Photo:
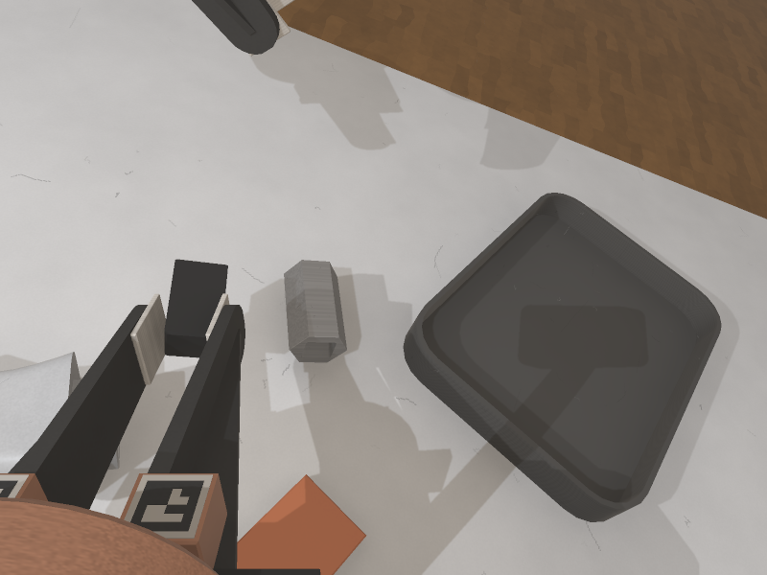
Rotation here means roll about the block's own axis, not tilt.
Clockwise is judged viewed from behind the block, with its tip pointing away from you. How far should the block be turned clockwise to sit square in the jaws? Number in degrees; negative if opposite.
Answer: -17
